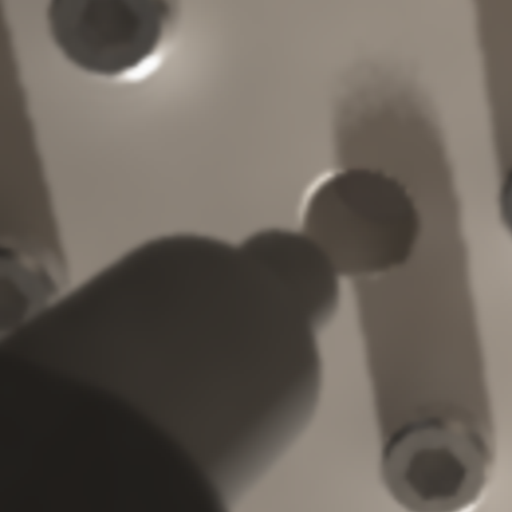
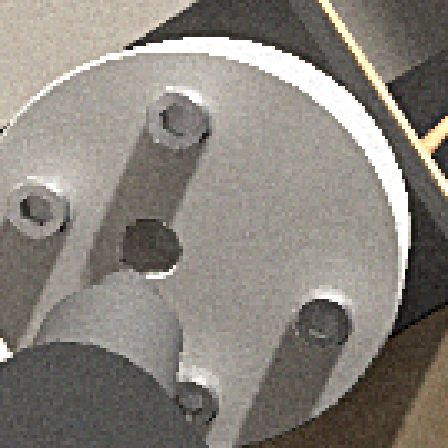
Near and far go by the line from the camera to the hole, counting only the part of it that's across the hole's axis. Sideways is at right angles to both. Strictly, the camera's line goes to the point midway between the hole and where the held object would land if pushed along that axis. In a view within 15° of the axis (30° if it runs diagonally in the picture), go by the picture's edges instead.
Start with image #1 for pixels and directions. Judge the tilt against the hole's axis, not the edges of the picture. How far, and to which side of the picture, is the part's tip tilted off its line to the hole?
13.7° to the right
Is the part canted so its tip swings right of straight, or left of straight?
Right
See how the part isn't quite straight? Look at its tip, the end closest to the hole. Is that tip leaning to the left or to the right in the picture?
Right
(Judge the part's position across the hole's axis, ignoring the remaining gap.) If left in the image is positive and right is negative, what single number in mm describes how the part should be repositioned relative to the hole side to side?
-2.0 mm
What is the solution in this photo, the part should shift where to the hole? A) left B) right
B
